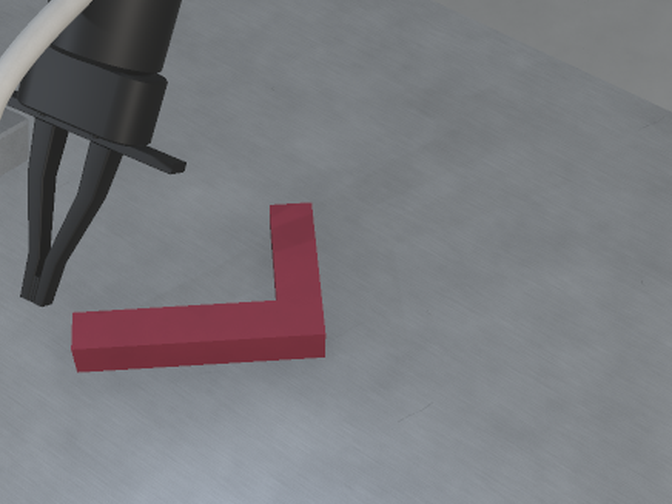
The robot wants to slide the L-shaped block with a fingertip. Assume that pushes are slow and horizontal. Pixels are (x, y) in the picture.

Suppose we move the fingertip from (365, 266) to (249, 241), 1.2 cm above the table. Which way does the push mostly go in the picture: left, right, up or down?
left

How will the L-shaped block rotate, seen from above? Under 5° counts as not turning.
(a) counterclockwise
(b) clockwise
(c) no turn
a
